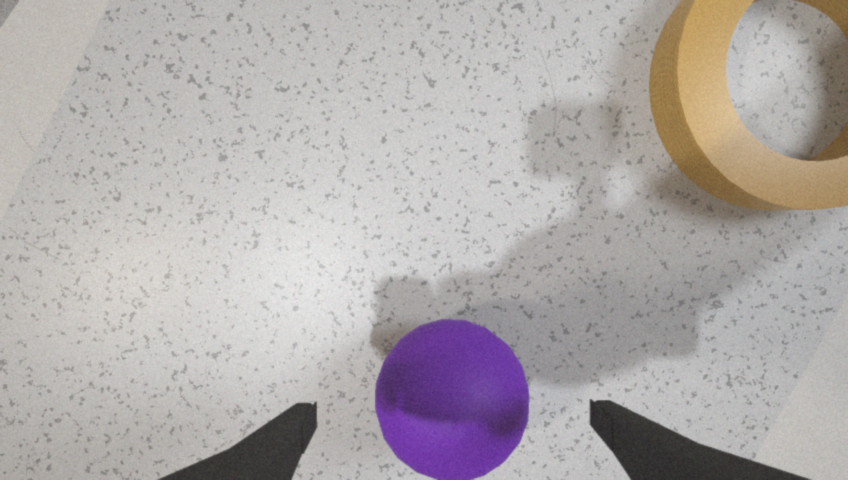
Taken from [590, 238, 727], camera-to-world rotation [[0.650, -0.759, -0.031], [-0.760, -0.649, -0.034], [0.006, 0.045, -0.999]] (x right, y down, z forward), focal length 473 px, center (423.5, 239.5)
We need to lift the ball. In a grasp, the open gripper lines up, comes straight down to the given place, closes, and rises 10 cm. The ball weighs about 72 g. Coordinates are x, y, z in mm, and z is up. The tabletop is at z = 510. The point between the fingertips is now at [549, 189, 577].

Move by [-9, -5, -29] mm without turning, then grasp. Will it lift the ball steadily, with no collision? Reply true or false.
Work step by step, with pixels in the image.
Open fingertips: [329, 408] and [557, 406]
Their height above the table: 38 mm
Way in: clear.
The fingers overlap it by 23 mm from their tips.
Width at the pads: 58 mm
Once gripped, the pads press on it about 10° from head-on.
Weight: about 72 g
Center of mass: [451, 396], 2 mm horizontally from the middle of where it's gripped
The pads can hold that.
Answer: true
